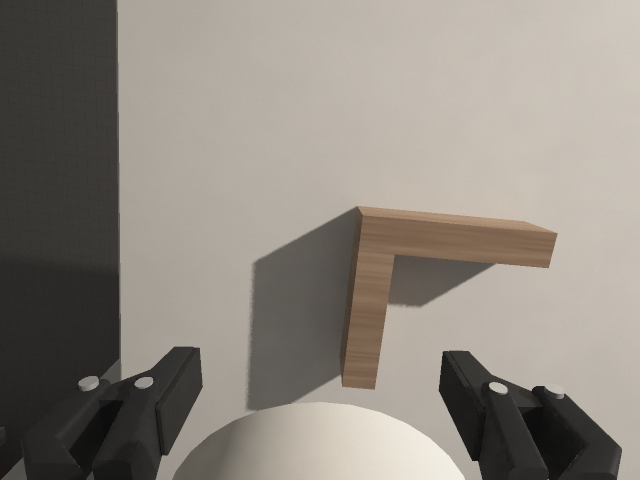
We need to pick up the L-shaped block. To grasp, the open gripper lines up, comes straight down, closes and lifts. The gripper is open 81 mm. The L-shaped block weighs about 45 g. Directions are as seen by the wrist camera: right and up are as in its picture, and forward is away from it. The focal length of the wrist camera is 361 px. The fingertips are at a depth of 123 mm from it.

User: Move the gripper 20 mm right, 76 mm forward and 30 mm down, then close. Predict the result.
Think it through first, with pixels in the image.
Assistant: Open fingertips: (282, 372) and (430, 374)
Their height above the table: 13 mm
Way in: clear.
The fingers overlap it by 15 mm from their tips.
Width at the pads: 16 mm
Once gripped, the pads press on it head-on.
Weight: about 45 g
Center of mass: (408, 270), 62 mm horizontally from the middle of where it's gripped
The pads can hold that.
Answer: It's held firmly, and lifts cleanly.

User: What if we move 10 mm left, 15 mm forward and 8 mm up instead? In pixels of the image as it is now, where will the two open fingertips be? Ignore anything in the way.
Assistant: (188, 333) and (400, 336)

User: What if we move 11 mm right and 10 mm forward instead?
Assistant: (240, 357) and (462, 361)
